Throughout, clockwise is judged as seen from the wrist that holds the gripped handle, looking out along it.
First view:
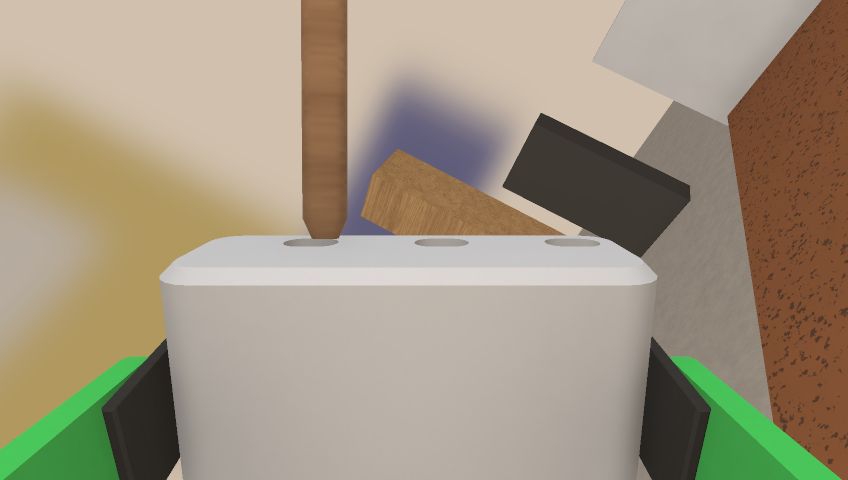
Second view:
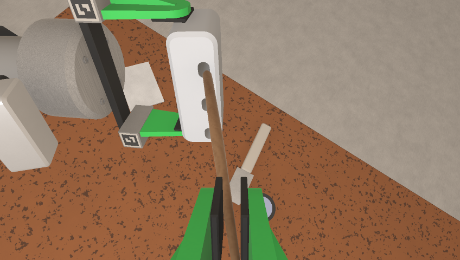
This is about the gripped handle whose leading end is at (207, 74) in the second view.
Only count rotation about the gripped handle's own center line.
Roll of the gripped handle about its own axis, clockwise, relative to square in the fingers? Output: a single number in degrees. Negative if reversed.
-8.2

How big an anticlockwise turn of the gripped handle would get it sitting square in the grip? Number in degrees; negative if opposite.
-8.2
